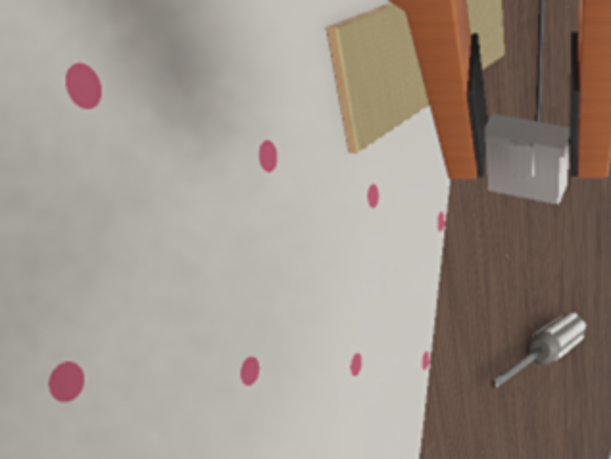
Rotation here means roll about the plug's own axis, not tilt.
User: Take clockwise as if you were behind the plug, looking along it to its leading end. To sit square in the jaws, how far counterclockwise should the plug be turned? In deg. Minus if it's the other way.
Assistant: +15.2
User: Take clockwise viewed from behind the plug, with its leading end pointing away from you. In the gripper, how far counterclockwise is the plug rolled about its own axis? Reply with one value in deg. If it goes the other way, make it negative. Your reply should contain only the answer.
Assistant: -15.2
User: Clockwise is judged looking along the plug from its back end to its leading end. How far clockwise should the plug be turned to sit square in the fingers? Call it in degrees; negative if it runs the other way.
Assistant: -15.2
